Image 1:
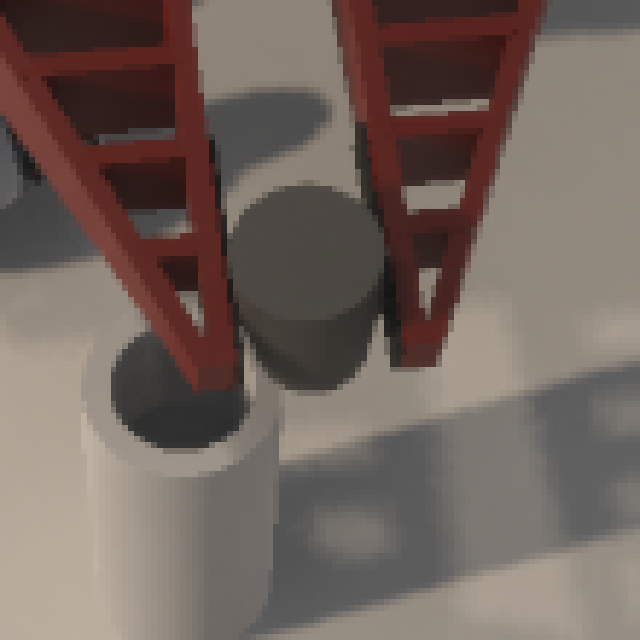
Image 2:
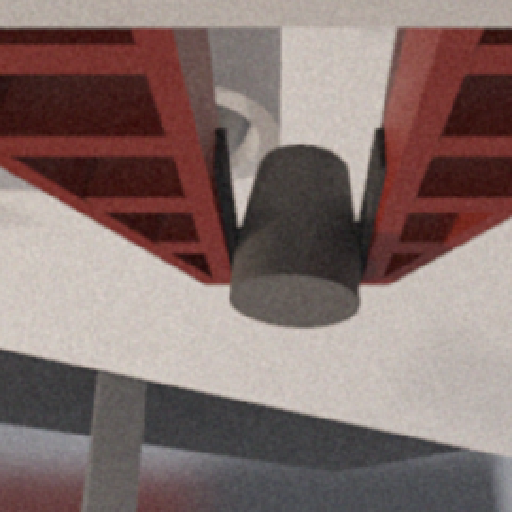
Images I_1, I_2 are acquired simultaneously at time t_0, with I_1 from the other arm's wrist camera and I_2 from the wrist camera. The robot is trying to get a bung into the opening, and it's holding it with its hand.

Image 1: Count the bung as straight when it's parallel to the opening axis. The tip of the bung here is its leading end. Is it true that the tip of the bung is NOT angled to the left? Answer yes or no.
yes
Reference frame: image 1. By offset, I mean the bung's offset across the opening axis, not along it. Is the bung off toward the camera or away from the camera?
away from the camera
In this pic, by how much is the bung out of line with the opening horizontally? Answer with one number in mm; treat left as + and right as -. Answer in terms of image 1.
-16.0 mm
